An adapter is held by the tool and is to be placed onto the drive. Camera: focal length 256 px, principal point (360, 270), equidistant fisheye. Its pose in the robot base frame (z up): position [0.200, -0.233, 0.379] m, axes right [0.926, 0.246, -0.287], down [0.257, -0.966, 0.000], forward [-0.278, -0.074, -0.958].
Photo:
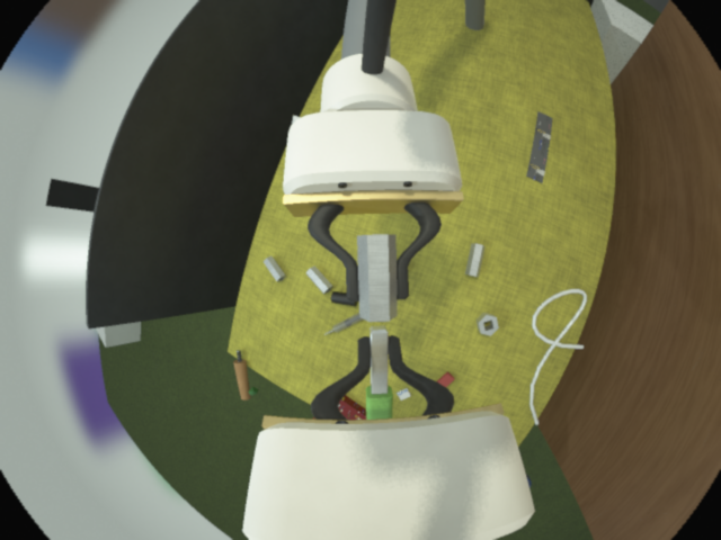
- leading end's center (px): (378, 317)
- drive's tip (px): (378, 327)
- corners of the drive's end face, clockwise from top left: (371, 325), (385, 325), (386, 329), (371, 330)
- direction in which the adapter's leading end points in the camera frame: [0.03, 0.99, 0.10]
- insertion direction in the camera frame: [0.03, 0.99, 0.10]
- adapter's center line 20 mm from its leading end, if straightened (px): (377, 281)
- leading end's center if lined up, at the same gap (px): (378, 318)
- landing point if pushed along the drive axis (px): (378, 325)

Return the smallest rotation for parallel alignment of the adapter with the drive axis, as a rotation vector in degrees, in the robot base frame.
[0, 0, 0]

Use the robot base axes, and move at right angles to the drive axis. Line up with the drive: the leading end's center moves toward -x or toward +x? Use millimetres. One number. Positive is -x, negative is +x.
-0.8

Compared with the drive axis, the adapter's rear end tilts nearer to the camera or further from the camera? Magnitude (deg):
0°

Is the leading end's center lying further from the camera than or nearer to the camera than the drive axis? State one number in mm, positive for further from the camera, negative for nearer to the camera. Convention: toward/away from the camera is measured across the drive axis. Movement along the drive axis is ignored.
3.3

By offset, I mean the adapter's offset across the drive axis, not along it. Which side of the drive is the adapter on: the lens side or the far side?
the far side

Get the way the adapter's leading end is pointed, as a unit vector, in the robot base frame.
[0.26, -0.96, -0.11]

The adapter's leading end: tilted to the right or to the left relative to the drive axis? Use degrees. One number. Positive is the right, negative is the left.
0

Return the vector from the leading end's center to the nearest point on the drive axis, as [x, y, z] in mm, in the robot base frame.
[0.8, -0.1, 3.2]
